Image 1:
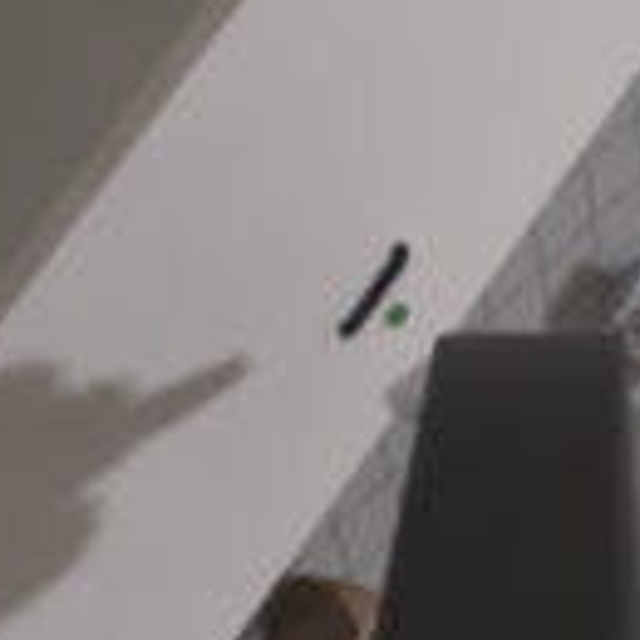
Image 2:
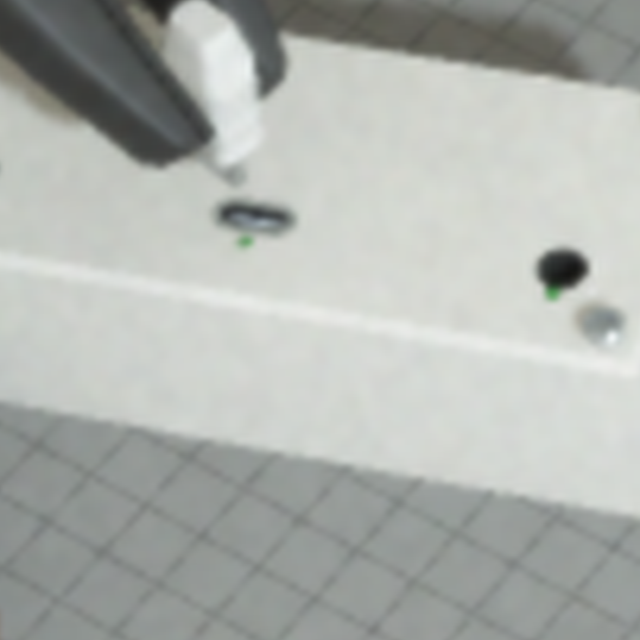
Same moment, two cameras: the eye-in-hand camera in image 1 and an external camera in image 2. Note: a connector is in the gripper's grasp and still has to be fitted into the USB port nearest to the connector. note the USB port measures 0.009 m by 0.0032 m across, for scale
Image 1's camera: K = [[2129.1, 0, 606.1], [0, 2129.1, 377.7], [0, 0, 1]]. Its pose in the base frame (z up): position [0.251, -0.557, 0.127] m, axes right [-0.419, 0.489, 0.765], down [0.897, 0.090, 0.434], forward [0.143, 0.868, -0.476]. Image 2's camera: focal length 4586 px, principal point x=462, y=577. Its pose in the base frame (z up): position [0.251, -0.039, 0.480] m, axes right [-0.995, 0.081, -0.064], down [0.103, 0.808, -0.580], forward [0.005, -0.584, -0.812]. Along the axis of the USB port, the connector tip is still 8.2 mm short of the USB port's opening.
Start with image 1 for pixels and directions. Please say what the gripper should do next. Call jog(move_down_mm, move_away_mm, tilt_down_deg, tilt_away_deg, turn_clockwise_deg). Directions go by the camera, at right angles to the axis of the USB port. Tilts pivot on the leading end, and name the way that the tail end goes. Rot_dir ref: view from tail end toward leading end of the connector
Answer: jog(-3.6, 0.9, 1, 0, -29)
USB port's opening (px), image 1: x=373, y=290
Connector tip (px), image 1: x=420, y=372
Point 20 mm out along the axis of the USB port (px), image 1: x=567, y=402
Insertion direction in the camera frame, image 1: [-0.77, -0.43, 0.48]
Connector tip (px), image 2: x=221, y=169
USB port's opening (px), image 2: x=254, y=217
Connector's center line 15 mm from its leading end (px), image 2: x=210, y=91
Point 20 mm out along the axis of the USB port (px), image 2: x=238, y=115
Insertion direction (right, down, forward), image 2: [0.06, 0.58, 0.81]
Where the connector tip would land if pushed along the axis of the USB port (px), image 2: x=228, y=210
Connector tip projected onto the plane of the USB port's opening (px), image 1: x=344, y=327
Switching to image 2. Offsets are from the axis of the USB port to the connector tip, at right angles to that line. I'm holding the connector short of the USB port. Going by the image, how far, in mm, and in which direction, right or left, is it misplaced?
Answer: 3.3 mm, left
